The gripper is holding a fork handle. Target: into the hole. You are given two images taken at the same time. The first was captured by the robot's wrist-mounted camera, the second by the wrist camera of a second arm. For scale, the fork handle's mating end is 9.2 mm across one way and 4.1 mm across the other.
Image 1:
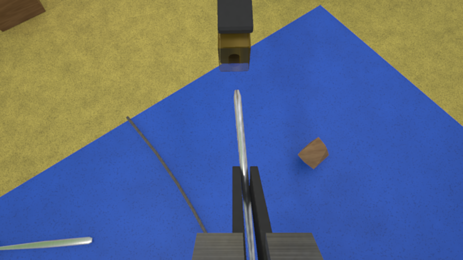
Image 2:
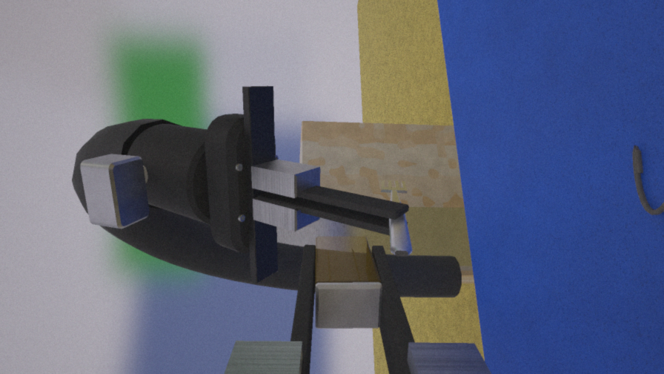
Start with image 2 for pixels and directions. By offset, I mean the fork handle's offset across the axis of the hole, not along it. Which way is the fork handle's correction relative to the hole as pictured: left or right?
Left
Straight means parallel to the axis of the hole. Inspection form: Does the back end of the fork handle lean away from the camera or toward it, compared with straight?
The back end leans 6.6° away from the camera.
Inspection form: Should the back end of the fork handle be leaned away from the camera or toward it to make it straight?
The back end should be leaned 6.6° toward the camera.
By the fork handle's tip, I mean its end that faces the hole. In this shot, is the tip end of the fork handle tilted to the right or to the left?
It's tilted to the left.
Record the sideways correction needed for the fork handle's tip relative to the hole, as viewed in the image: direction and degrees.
Right, 8.0°
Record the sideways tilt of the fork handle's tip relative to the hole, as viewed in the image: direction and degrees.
Left, 8.0°
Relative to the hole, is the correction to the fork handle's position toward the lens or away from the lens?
Toward the lens
